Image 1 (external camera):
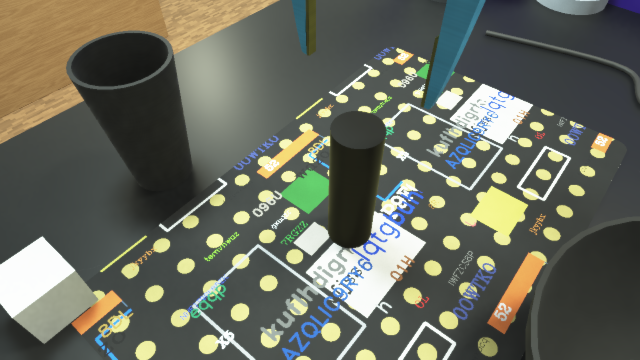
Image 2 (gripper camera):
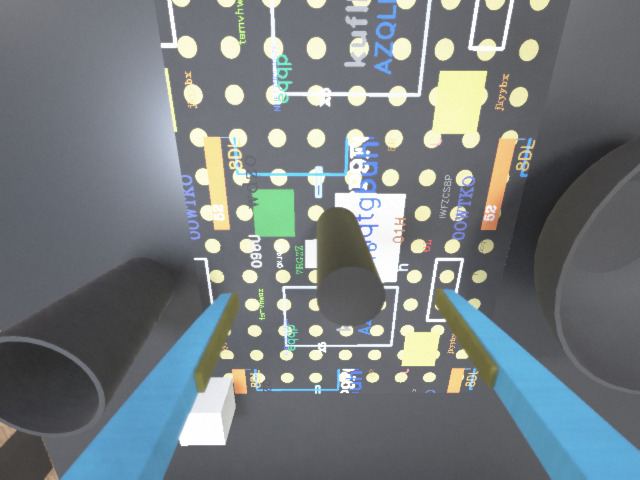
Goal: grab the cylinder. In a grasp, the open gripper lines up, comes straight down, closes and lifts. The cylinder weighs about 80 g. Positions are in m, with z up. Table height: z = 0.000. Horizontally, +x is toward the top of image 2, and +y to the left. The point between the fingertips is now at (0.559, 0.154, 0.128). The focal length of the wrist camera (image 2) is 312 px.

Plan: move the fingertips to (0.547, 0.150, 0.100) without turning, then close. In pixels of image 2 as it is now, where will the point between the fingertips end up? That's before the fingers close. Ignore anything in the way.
(340, 288)

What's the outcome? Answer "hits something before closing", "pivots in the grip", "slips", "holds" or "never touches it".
holds

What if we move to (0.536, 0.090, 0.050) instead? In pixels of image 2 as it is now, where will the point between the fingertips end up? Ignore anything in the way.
(427, 263)

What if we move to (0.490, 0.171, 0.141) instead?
(295, 452)

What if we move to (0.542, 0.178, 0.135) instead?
(272, 344)

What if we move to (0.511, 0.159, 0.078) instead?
(320, 322)

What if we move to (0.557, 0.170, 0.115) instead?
(297, 285)

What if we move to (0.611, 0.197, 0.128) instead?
(207, 160)

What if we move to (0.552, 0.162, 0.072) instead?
(314, 255)
